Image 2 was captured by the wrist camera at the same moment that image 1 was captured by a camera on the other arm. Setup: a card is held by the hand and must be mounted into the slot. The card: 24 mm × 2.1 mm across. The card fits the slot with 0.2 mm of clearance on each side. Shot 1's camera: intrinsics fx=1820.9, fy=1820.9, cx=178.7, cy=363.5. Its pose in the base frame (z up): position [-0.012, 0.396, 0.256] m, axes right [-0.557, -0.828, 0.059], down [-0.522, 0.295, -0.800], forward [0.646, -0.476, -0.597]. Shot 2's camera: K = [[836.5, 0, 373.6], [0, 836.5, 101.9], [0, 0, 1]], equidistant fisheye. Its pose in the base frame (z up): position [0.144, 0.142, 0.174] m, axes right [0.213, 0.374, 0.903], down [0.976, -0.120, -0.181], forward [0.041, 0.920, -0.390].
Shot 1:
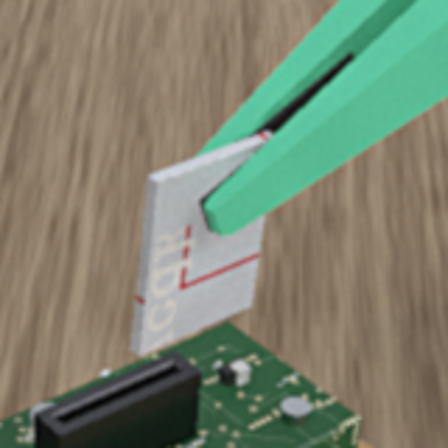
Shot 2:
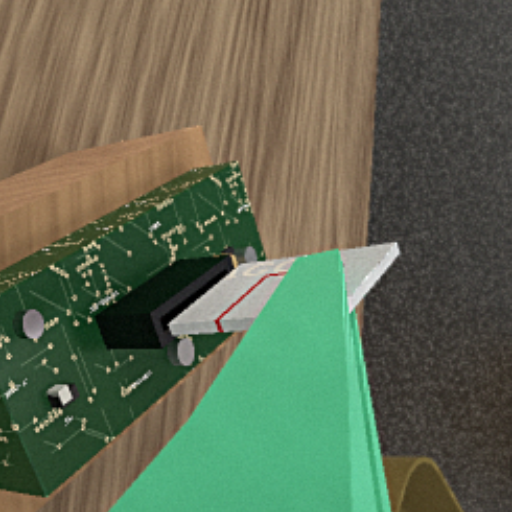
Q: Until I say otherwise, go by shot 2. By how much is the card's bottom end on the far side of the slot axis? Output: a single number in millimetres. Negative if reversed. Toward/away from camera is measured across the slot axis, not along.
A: -11.6
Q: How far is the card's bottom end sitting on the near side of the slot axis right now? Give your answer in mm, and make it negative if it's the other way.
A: 11.6
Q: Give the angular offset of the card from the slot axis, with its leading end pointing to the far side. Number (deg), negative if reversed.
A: 1.9
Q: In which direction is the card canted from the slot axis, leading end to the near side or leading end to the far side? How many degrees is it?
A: 1.9° to the far side
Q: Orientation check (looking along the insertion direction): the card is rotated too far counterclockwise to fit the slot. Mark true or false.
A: True
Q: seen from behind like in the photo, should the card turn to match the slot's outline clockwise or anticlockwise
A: clockwise
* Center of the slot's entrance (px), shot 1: [119, 391]
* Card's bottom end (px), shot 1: [192, 328]
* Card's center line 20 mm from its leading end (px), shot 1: [205, 222]
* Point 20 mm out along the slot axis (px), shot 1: [124, 289]
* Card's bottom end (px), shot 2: [207, 297]
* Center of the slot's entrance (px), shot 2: [198, 298]
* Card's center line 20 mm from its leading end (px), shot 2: [305, 287]
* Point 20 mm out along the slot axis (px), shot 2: [288, 291]
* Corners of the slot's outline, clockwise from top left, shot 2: [161, 319], [228, 268], [231, 279], [165, 332]
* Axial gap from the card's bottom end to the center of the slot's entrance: 10.7 mm
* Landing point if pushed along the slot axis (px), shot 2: [160, 301]
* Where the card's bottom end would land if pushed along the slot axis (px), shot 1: [188, 381]
